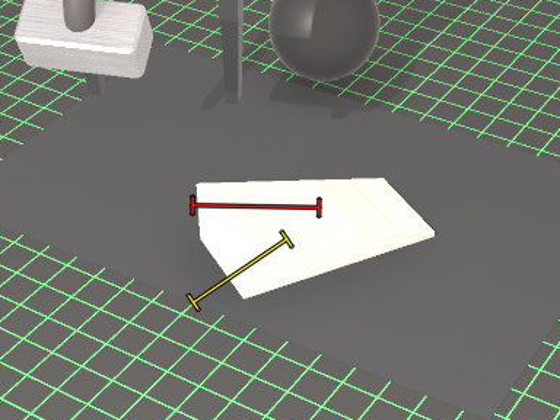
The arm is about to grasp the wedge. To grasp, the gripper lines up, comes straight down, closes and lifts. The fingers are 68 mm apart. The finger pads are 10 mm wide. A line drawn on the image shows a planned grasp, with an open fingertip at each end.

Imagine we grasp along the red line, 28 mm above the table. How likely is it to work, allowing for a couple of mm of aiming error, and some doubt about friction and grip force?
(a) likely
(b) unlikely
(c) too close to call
b
